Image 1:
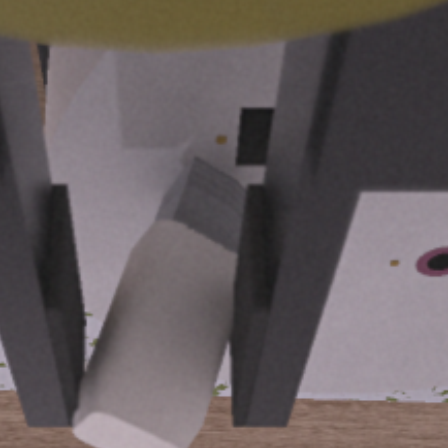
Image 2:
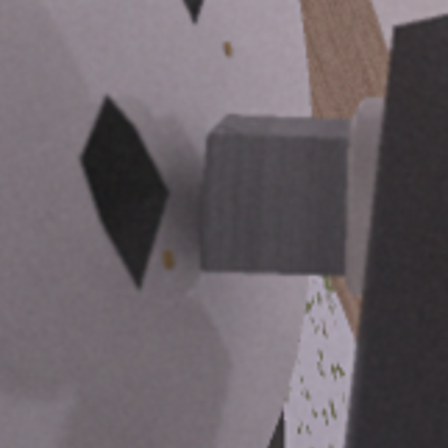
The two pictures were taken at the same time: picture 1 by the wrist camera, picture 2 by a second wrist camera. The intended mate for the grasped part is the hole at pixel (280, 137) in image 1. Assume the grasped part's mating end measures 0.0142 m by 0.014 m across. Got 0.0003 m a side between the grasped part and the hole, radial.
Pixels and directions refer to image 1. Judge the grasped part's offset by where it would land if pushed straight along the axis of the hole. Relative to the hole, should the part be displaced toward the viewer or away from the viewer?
Toward the viewer
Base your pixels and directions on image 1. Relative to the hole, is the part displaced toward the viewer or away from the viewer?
Away from the viewer
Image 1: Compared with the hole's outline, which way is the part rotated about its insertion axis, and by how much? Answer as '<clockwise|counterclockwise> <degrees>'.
clockwise 25.2
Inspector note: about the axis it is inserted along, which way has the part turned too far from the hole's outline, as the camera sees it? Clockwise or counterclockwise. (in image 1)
clockwise
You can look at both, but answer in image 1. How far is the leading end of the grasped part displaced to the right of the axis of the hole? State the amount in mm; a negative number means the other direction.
-12.6
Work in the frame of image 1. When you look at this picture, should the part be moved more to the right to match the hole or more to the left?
right
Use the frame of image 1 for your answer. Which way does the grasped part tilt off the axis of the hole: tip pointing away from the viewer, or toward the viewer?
away
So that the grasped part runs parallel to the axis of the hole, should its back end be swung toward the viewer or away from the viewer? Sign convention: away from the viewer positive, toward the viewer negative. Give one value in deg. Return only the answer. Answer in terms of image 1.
3.9
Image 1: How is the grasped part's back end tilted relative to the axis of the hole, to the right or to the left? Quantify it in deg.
16.7° left
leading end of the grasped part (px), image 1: (212, 194)
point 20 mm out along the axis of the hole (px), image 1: (287, 234)
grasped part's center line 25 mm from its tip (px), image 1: (174, 305)
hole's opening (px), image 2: (125, 184)
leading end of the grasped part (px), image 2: (215, 187)
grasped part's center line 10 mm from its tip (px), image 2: (307, 190)
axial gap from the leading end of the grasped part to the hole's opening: 2.7 mm
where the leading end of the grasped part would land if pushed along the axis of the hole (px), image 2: (192, 192)
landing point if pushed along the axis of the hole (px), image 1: (212, 183)
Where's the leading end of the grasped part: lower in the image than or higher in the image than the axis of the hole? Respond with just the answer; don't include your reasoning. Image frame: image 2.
lower
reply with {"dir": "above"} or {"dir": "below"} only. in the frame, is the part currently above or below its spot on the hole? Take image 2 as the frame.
{"dir": "below"}
